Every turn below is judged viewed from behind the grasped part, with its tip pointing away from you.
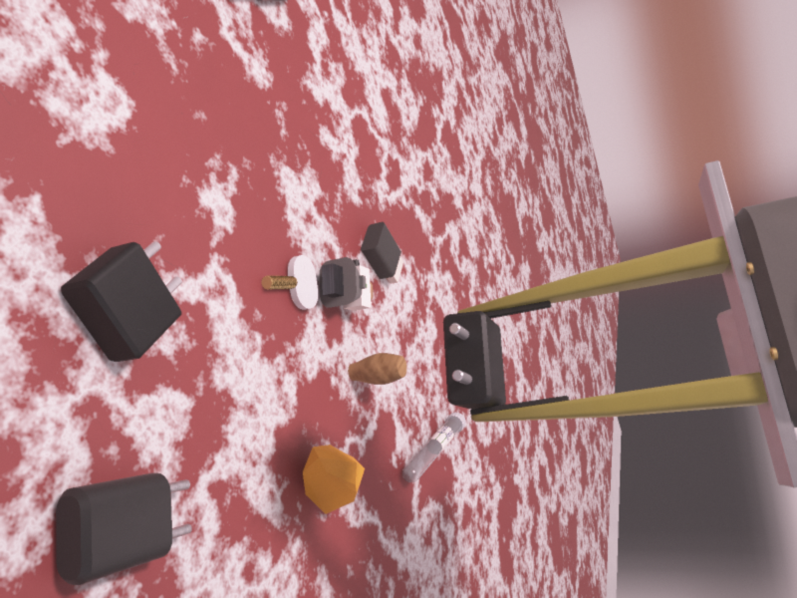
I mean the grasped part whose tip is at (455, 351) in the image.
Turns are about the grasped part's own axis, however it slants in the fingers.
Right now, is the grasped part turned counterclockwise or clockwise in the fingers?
counterclockwise

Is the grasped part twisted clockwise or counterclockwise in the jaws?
counterclockwise
